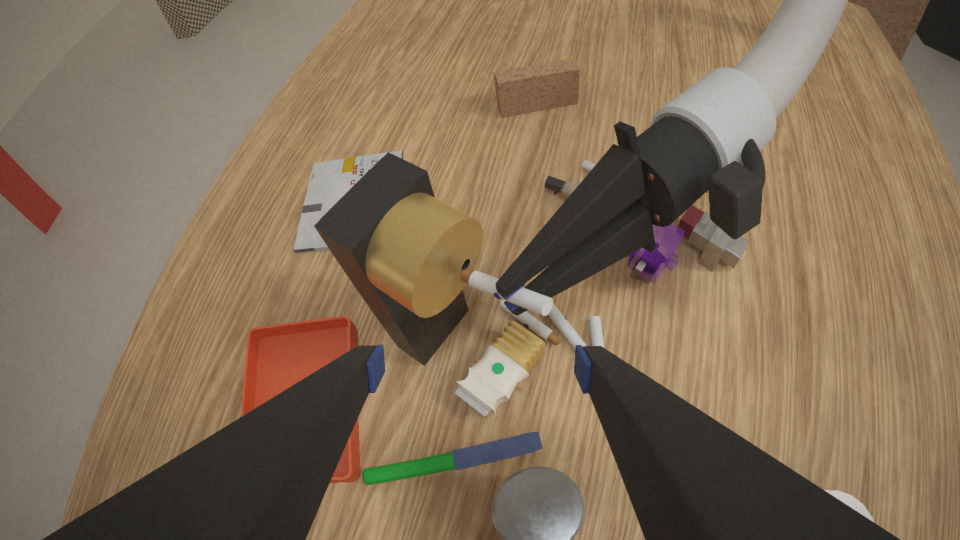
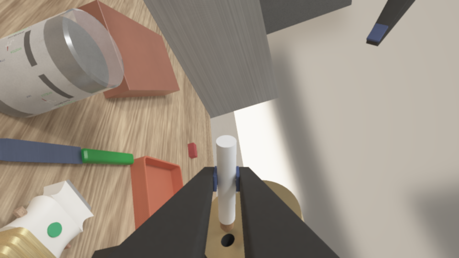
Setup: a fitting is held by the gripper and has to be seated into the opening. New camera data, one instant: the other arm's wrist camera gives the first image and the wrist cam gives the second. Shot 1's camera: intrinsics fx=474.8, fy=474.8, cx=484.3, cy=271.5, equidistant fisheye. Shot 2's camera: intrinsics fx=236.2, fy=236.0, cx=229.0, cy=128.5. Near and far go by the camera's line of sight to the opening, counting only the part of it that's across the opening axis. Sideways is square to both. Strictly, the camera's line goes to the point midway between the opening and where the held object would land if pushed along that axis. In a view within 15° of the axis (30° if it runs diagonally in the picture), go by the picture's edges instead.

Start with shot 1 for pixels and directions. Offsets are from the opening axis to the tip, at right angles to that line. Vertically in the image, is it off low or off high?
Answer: Low

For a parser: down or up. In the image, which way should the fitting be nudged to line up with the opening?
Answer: up

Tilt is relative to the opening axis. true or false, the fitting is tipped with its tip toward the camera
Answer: false

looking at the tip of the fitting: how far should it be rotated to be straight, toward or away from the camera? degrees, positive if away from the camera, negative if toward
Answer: -17°

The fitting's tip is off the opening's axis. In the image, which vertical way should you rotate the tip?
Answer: Up

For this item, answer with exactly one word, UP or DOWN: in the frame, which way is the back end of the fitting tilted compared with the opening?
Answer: UP

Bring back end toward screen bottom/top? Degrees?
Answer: Toward screen bottom, 8°

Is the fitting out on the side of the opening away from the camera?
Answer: No

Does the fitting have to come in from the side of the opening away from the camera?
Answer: No

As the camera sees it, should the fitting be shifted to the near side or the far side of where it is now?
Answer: the far side
